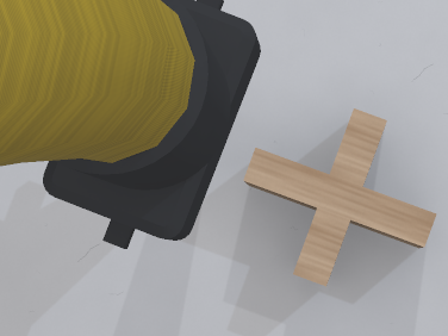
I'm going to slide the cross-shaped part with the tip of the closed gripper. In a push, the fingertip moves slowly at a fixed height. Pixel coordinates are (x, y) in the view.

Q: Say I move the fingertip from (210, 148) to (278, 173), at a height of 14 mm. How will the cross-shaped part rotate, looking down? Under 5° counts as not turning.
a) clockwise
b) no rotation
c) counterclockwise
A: b
